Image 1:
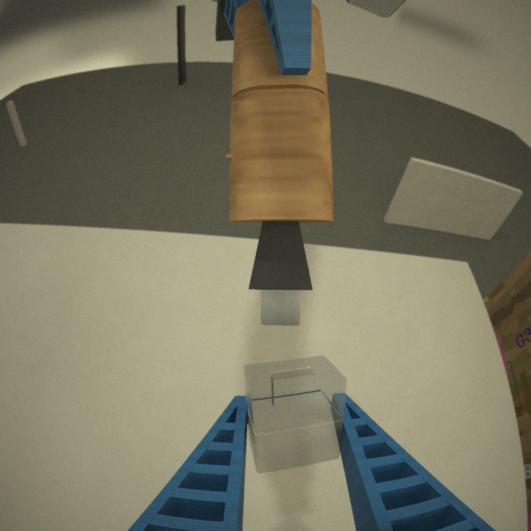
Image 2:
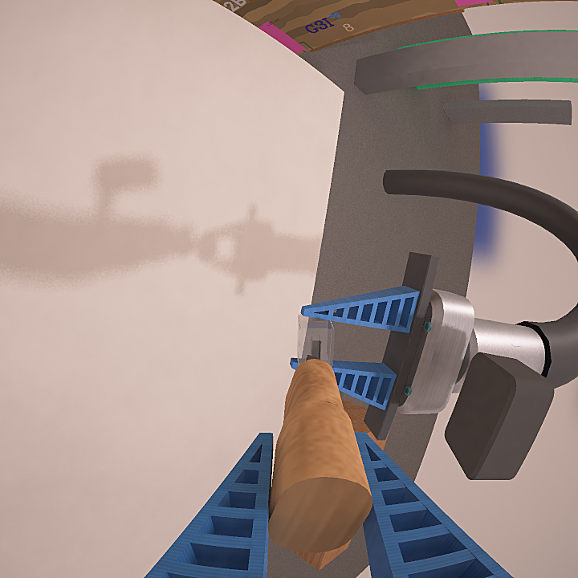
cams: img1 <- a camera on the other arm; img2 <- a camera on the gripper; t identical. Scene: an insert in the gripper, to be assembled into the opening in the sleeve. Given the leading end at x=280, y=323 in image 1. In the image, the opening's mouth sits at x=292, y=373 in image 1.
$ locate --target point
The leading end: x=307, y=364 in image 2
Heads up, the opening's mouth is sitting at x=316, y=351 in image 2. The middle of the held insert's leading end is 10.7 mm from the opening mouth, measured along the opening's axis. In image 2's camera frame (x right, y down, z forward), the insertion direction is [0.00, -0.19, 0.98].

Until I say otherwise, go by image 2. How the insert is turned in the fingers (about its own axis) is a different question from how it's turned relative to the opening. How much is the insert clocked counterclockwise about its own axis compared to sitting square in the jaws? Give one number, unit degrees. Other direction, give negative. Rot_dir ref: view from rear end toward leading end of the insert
-16
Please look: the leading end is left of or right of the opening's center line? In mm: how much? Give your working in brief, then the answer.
Leading end at x=307, y=364, opening at x=316, y=351
Gap along the axis ≈ 10.7 mm
Pushed straight in, it lands at x=306, y=354
Its miss has a component of 10.5 px left
Scale that way ≈ 2.35 px/mm
Offset = 10.5 / 2.35 = 4.5 mm
Answer: left, 4.5 mm
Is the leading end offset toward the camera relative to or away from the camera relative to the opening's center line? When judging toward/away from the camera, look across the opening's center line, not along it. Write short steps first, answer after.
Image 2: leading end at x=307, y=364, opening at x=316, y=351
Image 1: leading end at x=280, y=323, opening at x=292, y=373
Let g be the gap along the axis, d the offset away from image 2's camera, and s the offset to the right in image 2
s ≈ -4.5 mm
In image 2 it looks 4.5 mm out along the axis: 0.38 g + 0.92 d + 0.04 s = 4.5
In image 1 it looks 11.2 mm out along the axis: 0.89 g - 0.2 d - 0.41 s = 11.2
Solving: g = 10.7 mm, d = 0.7 mm
Answer: away
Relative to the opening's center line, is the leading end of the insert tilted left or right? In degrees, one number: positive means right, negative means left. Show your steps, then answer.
Leading end at x=307, y=364
50 mm back along its center line: x=312, y=436
If it were straight, that would be at x=317, y=441
The difference has a component of 3.7 px left
At about 3.91 px/mm, that's 3.7 / 3.91 = 0.9 mm
Its rear end leans asin(0.9 / 50) = 1° that way, so its leading end points right
Answer: 1
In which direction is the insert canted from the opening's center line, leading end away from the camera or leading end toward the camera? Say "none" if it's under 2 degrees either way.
away
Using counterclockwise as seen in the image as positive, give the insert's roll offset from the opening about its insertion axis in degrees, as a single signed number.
-16
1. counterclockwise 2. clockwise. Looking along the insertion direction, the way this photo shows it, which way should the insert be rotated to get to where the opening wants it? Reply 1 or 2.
1
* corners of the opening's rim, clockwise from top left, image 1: x=270, y=372, x=310, y=367, x=315, y=373, x=273, y=379
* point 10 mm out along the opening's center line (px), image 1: x=292, y=331
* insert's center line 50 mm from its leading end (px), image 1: x=279, y=106
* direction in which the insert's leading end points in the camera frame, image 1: [0.00, 1.00, 0.08]
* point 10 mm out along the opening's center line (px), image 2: x=318, y=360
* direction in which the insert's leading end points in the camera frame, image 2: [0.03, -0.15, 0.99]
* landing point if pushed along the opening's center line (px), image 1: x=281, y=366
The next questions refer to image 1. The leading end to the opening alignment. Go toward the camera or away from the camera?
toward
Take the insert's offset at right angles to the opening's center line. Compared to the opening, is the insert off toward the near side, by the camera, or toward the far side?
Toward the far side, 3.7 mm.
